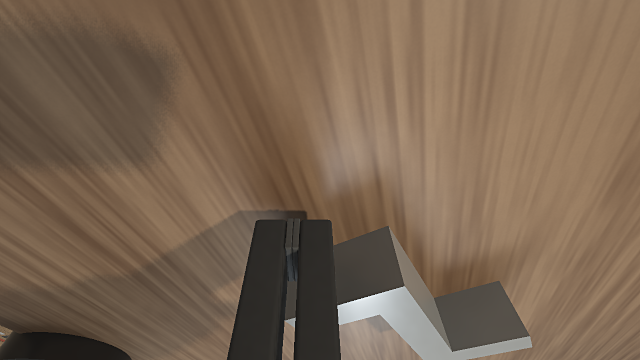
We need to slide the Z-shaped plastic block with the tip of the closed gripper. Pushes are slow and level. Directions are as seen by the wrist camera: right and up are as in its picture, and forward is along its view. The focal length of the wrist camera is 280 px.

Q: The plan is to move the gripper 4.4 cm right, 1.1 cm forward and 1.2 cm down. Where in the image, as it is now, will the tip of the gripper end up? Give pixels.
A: (391, 256)

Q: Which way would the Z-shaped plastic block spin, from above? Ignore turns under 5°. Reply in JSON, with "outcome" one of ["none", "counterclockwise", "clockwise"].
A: {"outcome": "clockwise"}
